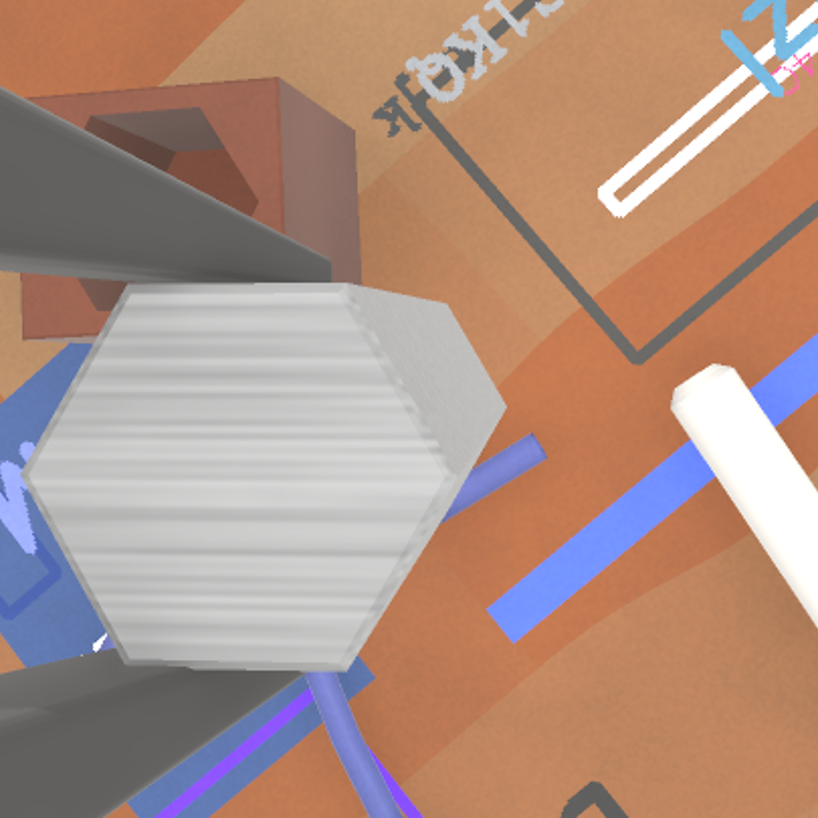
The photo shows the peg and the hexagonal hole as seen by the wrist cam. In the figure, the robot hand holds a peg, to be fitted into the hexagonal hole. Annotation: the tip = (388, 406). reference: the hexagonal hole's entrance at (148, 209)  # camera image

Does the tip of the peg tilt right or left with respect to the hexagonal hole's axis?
Left
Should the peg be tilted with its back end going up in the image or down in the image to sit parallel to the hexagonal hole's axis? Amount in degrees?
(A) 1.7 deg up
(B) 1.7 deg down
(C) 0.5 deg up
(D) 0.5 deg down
A
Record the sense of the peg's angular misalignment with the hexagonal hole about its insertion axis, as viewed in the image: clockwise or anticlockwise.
clockwise
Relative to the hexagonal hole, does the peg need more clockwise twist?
No.
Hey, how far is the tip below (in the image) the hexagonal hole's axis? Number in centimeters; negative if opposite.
2.47
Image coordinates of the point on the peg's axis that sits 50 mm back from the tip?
(334, 430)
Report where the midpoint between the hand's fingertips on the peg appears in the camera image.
(293, 454)
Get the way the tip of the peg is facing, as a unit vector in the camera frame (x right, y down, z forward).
[0.11, 0.04, 0.99]
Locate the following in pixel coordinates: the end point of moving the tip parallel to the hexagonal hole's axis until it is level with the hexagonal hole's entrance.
(390, 406)
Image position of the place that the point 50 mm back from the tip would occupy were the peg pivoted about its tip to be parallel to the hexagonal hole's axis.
(291, 415)
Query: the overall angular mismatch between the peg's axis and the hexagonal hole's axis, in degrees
5.0 deg
